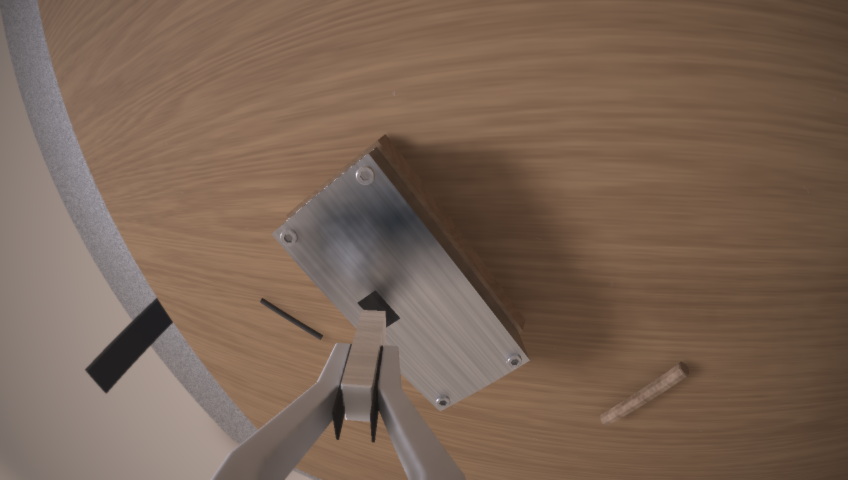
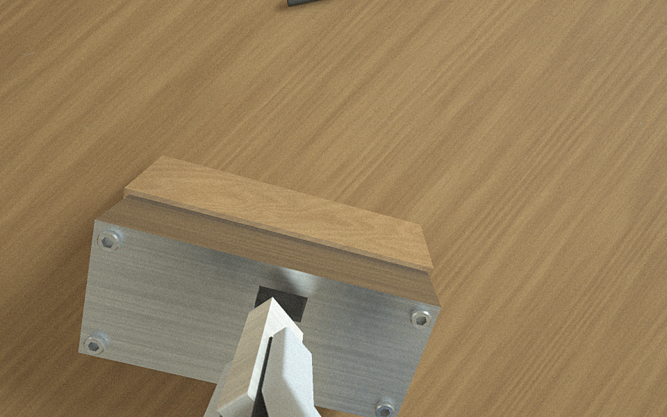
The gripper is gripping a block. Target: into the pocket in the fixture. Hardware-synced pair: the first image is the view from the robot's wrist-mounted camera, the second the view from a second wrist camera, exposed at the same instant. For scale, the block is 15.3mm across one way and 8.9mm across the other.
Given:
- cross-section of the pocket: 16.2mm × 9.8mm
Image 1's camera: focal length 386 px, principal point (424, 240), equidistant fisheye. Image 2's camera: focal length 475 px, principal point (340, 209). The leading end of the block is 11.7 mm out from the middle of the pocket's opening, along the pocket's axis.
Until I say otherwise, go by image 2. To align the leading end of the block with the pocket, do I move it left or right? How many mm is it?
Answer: 0.0 mm

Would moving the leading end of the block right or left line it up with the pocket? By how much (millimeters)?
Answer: 0.0 mm

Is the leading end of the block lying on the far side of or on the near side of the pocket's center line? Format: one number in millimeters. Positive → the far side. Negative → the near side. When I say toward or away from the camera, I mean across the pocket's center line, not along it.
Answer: -0.8

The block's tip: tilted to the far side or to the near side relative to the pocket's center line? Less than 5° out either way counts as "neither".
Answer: neither

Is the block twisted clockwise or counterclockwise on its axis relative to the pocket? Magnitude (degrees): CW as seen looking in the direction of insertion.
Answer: 39° clockwise

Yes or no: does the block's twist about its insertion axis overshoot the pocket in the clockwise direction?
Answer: Yes
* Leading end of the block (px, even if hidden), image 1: (374, 327)
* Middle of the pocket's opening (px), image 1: (378, 310)
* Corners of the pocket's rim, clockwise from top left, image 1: (357, 302), (375, 290), (400, 318), (382, 330)
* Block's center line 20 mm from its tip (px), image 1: (367, 359)
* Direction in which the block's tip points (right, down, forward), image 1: [0.01, -0.35, 0.94]
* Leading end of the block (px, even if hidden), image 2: (276, 322)
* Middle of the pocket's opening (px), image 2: (280, 304)
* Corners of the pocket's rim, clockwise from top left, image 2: (259, 285), (308, 297), (300, 322), (252, 311)
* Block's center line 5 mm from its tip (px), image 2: (274, 331)
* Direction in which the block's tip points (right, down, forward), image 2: [-0.01, -0.31, 0.95]
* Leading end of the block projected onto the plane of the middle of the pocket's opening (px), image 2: (280, 302)
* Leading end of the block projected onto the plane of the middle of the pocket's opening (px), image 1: (377, 311)
